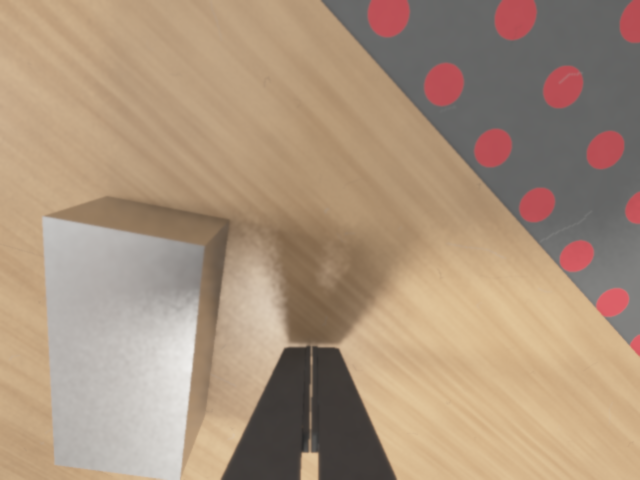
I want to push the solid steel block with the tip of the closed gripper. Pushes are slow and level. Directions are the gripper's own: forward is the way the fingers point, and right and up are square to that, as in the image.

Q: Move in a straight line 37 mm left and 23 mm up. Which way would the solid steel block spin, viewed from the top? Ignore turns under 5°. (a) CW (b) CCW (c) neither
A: b
